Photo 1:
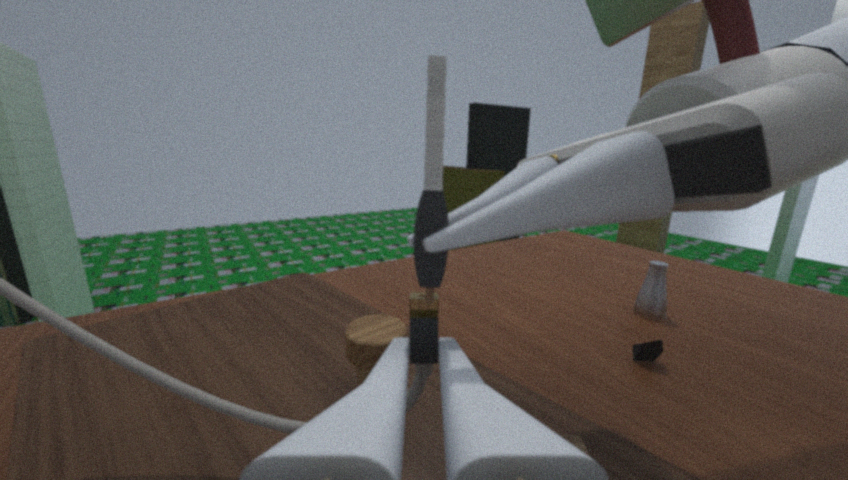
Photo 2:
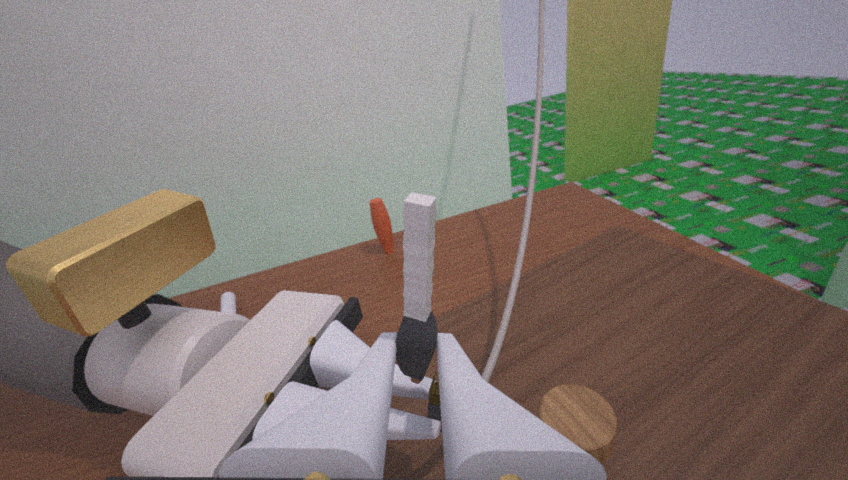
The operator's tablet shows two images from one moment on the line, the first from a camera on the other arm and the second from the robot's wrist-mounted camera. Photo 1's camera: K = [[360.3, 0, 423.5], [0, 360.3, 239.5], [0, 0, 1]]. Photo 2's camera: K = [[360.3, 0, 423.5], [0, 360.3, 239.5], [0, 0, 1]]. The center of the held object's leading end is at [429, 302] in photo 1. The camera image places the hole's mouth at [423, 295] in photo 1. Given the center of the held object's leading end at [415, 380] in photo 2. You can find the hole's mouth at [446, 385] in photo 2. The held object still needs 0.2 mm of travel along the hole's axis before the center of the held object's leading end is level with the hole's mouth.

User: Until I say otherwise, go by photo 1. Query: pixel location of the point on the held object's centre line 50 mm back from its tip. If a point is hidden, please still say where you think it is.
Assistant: [434, 155]
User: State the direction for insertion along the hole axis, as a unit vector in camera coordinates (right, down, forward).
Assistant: [0.00, 1.00, 0.05]
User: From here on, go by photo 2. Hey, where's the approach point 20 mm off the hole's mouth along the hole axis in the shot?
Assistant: [449, 350]
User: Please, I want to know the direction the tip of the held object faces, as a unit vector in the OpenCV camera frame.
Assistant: [-0.03, 0.83, 0.56]
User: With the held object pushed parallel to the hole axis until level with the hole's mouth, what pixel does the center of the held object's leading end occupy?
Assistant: [415, 380]
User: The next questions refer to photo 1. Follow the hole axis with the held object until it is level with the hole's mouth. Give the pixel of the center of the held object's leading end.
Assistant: [429, 303]
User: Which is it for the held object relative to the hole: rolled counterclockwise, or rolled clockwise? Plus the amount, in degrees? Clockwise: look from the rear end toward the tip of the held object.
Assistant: clockwise, 3°
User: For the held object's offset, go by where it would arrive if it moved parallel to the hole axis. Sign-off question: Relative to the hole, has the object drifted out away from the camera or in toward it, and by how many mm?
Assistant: In toward the camera, 12.3 mm
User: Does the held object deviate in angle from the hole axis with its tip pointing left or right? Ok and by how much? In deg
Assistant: left, 2°
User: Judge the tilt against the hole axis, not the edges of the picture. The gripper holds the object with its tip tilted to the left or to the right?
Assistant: The tip is tilted to the left.
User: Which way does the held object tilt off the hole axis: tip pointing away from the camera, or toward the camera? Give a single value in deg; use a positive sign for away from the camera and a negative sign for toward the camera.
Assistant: -1
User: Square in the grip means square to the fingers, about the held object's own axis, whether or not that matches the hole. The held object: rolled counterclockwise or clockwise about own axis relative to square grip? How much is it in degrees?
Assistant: clockwise, 20°
